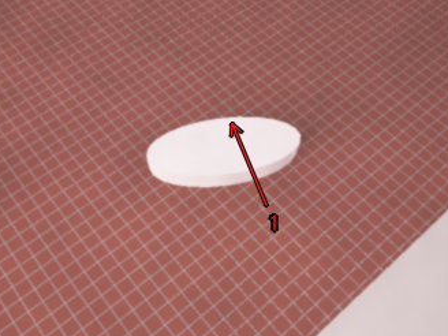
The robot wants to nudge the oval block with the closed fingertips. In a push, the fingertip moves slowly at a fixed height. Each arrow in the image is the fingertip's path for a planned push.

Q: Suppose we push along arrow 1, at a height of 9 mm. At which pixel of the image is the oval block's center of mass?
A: (224, 151)

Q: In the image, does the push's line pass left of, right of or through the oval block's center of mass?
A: Right of it

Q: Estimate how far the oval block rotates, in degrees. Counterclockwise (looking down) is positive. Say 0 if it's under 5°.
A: 47
